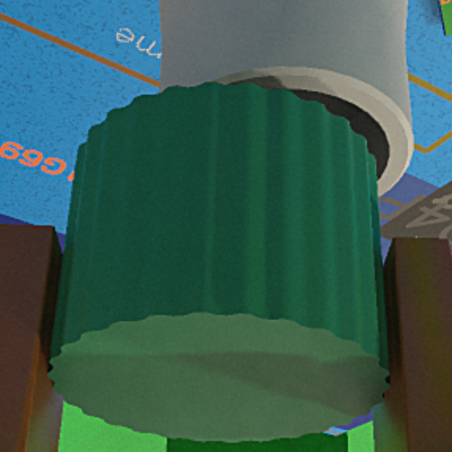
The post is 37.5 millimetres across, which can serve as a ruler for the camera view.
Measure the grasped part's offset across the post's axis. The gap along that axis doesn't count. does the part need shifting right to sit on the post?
yes
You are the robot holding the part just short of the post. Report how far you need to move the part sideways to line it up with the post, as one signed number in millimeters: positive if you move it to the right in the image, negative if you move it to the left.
+8 mm
